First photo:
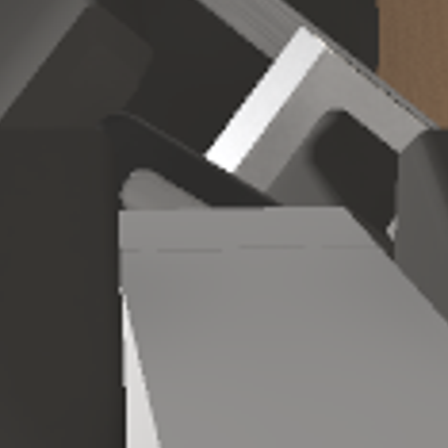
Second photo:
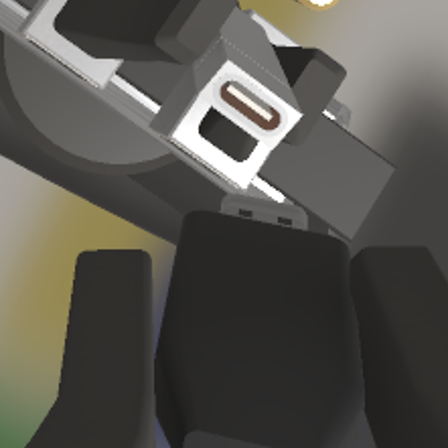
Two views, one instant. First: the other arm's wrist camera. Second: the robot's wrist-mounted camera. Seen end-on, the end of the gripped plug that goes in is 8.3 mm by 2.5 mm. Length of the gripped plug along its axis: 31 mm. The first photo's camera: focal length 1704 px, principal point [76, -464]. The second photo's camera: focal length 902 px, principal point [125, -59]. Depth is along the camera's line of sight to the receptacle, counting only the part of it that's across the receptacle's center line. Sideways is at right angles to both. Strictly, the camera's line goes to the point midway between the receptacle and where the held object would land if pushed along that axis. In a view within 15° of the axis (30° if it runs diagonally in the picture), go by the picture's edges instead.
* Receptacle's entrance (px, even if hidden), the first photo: [225, 272]
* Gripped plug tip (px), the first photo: [183, 221]
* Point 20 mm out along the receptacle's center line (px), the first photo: [184, 188]
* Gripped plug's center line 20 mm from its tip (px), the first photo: [184, 204]
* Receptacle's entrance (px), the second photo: [250, 105]
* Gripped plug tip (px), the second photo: [263, 209]
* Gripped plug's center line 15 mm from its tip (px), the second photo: [258, 311]
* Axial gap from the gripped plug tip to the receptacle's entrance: 21 mm
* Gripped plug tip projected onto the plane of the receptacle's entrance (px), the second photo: [238, 118]
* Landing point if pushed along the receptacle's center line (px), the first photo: [227, 320]
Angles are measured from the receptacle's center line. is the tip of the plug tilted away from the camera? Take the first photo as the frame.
no
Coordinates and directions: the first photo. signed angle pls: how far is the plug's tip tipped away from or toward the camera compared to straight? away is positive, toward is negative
-10°
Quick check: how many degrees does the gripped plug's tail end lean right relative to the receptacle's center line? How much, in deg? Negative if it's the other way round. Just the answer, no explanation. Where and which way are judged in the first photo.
1
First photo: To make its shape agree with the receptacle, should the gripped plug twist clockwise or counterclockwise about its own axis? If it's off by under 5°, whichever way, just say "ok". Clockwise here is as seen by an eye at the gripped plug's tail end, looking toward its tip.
Clockwise
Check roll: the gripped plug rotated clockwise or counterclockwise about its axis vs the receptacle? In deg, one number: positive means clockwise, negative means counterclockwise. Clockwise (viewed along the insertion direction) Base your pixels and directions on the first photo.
-31
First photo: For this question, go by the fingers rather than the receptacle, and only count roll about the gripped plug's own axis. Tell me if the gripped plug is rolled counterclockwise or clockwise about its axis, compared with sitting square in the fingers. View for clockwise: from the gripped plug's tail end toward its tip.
Clockwise
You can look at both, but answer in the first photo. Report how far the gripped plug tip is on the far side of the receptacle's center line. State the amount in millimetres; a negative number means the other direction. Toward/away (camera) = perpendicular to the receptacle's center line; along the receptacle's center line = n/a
2
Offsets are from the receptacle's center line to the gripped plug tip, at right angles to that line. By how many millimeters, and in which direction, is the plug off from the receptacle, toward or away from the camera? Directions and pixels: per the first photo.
2 mm away from the camera
